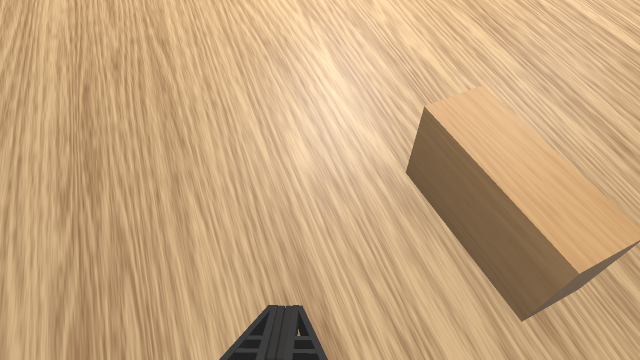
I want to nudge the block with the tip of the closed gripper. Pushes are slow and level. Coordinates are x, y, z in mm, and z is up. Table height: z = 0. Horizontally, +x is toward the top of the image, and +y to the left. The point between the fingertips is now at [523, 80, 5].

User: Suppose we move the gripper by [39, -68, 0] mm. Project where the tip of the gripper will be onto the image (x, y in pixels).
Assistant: [473, 209]

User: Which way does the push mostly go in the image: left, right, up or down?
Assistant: right

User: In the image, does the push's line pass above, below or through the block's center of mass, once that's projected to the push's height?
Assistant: Above it

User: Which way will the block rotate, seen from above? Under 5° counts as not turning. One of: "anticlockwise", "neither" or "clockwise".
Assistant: clockwise
